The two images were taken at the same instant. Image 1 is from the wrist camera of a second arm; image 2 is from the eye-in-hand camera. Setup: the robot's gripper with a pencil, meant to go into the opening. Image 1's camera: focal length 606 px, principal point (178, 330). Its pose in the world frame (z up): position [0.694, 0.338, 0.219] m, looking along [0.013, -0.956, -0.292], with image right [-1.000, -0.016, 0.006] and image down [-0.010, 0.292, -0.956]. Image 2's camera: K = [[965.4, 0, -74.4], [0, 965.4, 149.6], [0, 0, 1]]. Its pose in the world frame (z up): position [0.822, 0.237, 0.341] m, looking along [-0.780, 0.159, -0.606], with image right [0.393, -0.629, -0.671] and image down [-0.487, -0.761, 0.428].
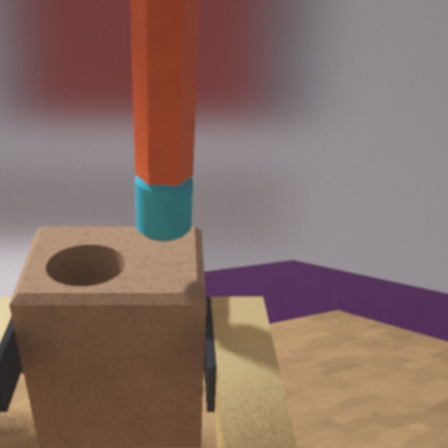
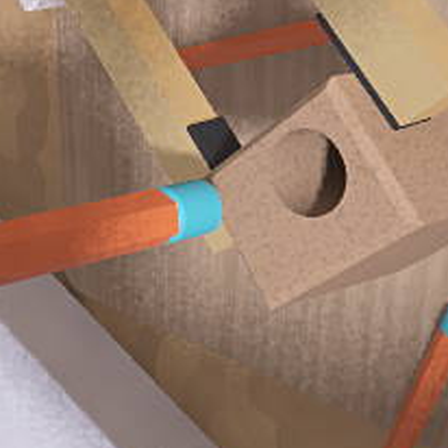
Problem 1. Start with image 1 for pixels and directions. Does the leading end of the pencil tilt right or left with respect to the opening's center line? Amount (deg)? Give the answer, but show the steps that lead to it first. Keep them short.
Leading end at (163, 230)
30 mm back along its center line: (164, 58)
If it were straight, that would be at (161, 58)
The difference has a component of 3.7 px right
At about 6.44 px/mm, that's 3.7 / 6.44 = 0.6 mm
Its tail end leans asin(0.6 / 30) = 1° that way, so its leading end points left
=> Left, 1°
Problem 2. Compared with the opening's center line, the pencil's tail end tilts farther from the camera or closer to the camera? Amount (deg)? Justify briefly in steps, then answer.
Leading end at (163, 230)
30 mm back along its center line: (164, 58)
If it were straight, that would be at (161, 58)
The difference has a component of 0.4 px farther from the camera
At about 1.79 px/mm, that's 0.4 / 1.79 = 0.2 mm
Its tail end leans asin(0.2 / 30) = 0° that way
=> 0°
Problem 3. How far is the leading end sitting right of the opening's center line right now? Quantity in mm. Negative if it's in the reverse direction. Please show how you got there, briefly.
Leading end at (163, 230), opening at (85, 264)
Gap along the axis ≈ 9.4 mm
Pushed straight in, it lands at (164, 273)
Its miss has a component of 78.2 px right
Scale that way ≈ 5.09 px/mm
Offset = 78.2 / 5.09 = 15.4 mm
=> 15.4
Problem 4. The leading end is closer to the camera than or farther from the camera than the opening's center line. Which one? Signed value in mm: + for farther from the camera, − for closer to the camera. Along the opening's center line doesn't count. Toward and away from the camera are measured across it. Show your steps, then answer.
Image 1: leading end at (163, 230), opening at (85, 264)
Image 2: leading end at (204, 205), opening at (306, 173)
Let g be the gap along the axis, d the offset away from image 1's camera, and s the offset to the right in image 1
s ≈ 15.4 mm
In image 1 it looks 4.8 mm out along the axis: 0.85 g + 0.52 d - 0.04 s = 4.8
In image 2 it looks 2.1 mm across the axis (down is positive): 0.9 d + 0.43 s = 2.1
Solving: g = 9.4 mm, d = -5.0 mm
=> -5.0
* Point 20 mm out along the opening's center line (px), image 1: (75, 169)
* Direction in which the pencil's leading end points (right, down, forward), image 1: [-0.02, 0.79, 0.61]
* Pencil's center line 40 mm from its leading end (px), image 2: (30, 247)
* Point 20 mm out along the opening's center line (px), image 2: (227, 189)
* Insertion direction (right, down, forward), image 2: [0.85, -0.12, 0.51]
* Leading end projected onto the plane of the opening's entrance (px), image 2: (239, 198)
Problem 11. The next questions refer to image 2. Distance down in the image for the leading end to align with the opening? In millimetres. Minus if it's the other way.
-1.9
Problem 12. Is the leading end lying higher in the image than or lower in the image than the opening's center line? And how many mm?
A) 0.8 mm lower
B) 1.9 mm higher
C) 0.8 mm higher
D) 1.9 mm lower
D
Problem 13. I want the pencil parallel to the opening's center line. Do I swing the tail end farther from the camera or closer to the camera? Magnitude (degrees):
Closer, 1°
